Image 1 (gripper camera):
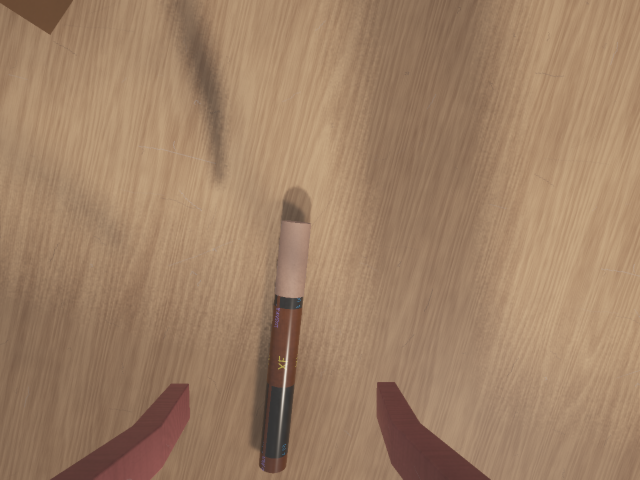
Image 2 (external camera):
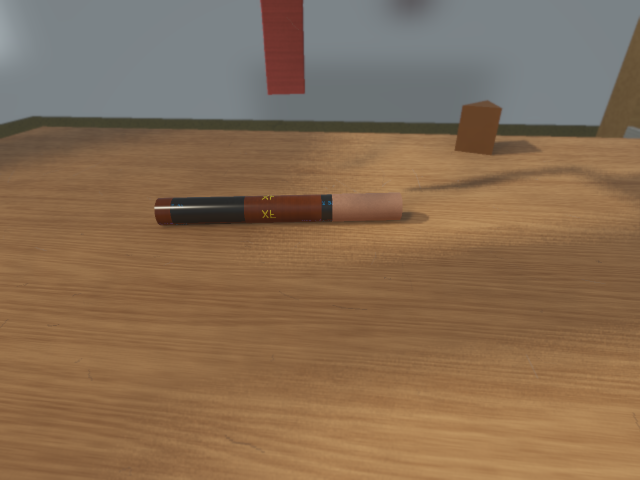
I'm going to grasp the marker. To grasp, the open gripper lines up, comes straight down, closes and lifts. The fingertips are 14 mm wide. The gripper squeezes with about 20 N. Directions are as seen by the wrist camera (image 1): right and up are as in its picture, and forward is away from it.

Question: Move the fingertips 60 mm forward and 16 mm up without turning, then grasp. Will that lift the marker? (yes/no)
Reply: no
